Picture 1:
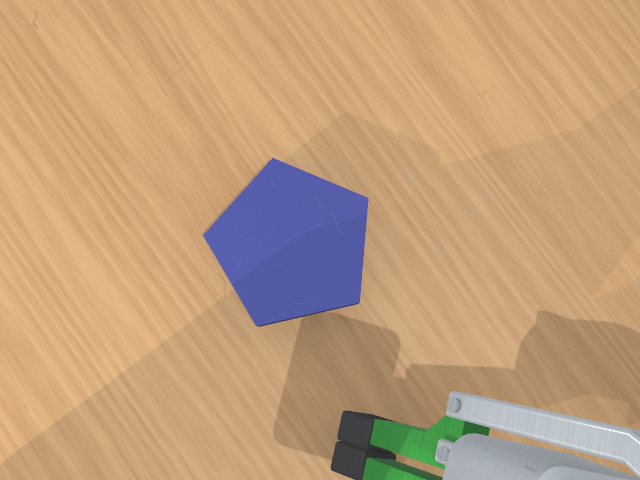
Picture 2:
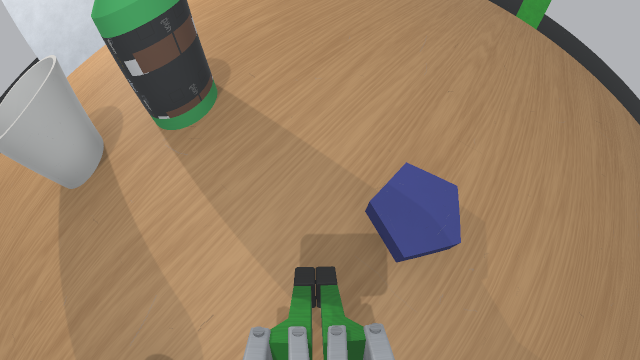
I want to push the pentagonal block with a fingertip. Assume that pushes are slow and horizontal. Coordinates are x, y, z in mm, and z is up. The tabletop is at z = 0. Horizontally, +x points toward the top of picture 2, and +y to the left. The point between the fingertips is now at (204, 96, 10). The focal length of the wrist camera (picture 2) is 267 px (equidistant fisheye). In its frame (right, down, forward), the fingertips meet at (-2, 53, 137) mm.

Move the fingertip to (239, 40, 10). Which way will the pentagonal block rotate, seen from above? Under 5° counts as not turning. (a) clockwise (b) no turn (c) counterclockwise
b
